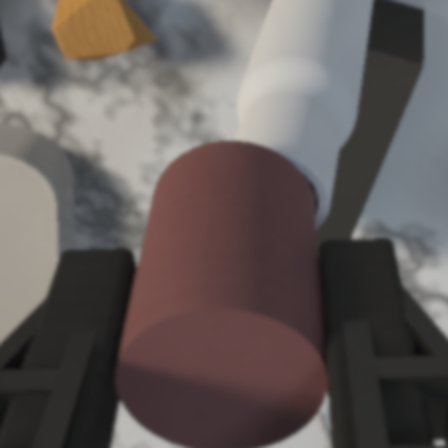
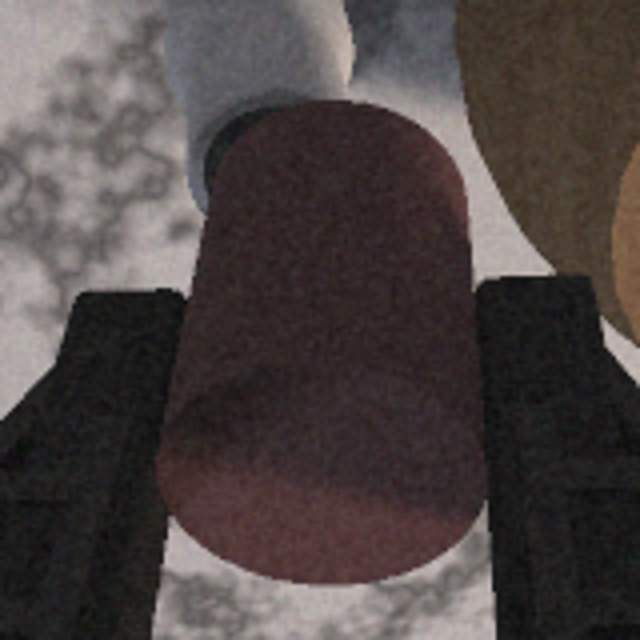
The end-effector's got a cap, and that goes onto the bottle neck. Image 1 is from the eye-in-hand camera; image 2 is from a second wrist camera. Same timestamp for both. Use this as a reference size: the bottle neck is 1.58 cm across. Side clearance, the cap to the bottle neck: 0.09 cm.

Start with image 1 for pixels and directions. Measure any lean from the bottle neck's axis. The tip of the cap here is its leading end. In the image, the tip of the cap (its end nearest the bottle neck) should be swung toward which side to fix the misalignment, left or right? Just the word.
right

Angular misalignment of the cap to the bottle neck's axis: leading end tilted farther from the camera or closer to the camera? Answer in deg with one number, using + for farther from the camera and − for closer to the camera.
5

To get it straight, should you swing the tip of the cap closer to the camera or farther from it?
closer

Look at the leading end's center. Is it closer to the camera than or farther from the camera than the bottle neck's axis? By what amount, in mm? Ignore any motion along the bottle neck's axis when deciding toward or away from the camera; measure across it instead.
Closer, 0.4 mm
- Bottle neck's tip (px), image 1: (273, 199)
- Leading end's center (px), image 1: (233, 208)
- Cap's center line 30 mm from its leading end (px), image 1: (222, 375)
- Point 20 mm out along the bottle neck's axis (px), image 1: (248, 300)
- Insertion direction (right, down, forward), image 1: [0.16, -0.61, 0.78]
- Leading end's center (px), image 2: (339, 209)
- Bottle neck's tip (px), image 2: (276, 171)
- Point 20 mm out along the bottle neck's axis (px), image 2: (298, 305)
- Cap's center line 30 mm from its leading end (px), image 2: (322, 469)
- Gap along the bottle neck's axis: 4.7 mm
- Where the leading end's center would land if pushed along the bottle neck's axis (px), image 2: (332, 181)
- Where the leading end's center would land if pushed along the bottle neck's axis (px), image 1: (239, 187)

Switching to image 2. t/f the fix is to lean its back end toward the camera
true
